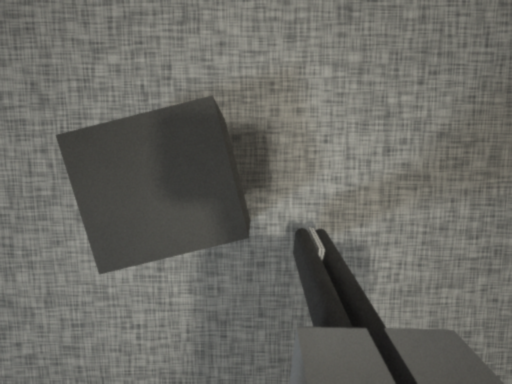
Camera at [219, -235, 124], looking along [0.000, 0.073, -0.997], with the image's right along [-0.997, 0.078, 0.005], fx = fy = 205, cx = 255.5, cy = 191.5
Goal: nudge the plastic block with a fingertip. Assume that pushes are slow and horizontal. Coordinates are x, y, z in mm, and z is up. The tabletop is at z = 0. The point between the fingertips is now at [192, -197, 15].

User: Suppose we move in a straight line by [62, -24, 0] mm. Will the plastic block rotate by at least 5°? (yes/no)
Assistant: yes

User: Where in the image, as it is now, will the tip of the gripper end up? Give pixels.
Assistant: [191, 208]

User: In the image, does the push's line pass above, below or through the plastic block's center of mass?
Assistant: Below it
